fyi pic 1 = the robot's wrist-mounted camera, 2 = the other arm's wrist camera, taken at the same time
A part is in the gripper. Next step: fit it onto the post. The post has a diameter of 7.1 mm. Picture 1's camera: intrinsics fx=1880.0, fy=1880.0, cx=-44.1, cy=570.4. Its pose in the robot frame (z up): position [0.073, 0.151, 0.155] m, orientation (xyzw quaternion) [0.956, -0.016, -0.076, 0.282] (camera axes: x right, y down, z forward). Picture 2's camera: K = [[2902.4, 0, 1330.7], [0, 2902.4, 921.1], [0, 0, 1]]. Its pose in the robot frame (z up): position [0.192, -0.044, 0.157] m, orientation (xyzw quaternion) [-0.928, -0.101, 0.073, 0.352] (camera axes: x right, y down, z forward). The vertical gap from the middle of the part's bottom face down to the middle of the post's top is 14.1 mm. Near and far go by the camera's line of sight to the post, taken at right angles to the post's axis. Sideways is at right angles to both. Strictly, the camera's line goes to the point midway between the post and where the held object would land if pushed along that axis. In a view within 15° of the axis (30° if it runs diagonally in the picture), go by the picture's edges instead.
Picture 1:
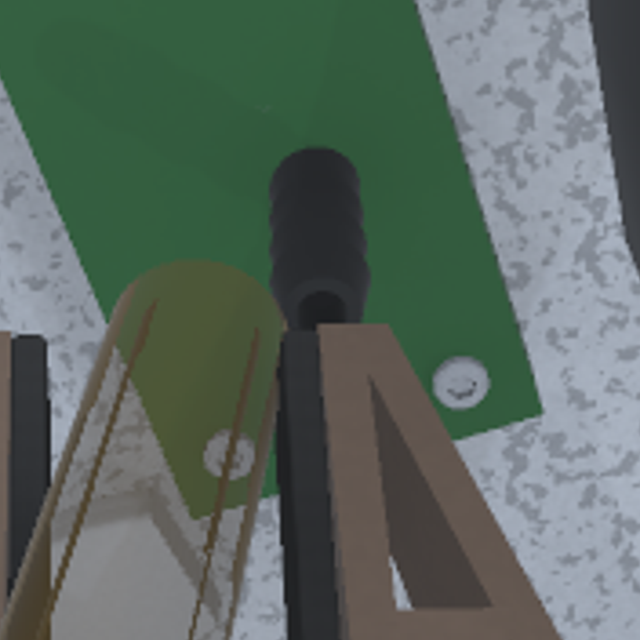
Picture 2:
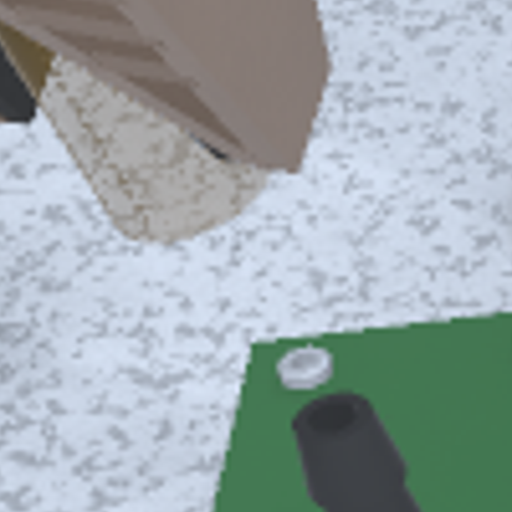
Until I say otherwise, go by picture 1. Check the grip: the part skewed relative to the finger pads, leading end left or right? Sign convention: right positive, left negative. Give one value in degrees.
11
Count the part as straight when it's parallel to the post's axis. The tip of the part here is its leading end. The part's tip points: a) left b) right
b
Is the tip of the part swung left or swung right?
It's swung right.
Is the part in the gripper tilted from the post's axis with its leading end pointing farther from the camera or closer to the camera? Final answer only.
Closer
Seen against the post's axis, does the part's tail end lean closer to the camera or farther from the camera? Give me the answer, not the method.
Farther
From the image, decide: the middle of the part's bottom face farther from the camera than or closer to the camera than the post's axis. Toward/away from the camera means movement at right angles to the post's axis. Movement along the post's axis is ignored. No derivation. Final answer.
Closer
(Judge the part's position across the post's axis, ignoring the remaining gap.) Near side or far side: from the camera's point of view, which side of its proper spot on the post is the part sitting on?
Near side
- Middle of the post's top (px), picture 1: (321, 314)
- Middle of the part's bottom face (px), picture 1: (199, 338)
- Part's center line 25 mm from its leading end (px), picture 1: (131, 579)
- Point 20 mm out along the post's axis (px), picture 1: (330, 456)
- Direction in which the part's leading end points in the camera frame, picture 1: [0.24, -0.60, 0.77]
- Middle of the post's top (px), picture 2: (332, 417)
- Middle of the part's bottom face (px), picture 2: (194, 192)
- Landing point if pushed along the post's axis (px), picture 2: (264, 361)
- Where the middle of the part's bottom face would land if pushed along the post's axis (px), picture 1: (205, 247)
